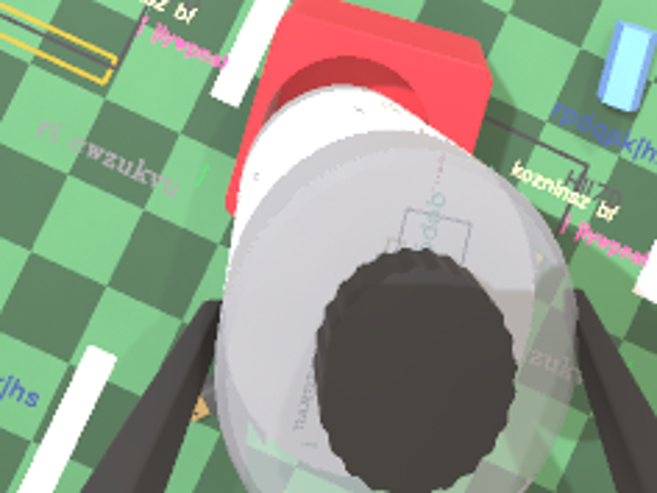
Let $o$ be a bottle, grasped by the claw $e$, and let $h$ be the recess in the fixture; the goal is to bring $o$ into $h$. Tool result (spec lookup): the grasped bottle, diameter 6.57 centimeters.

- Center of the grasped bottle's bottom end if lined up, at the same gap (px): (335, 185)
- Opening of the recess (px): (345, 142)
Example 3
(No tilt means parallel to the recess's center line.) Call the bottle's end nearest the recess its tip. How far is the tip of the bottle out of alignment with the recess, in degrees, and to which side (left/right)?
7 degrees, left
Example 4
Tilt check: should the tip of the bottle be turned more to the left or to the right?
right
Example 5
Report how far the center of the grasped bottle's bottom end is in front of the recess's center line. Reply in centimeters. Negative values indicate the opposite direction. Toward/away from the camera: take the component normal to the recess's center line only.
0.07
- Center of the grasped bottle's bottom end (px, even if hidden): (337, 184)
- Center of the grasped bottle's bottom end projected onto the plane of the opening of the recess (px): (347, 141)
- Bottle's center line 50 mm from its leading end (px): (352, 219)
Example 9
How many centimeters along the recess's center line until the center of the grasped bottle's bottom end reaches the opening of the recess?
Unclear from this far: roughly 3.50 to 7.00 cm. A closer look would settle it.
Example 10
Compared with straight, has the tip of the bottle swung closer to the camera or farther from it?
farther
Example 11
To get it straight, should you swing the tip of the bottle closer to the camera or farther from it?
closer
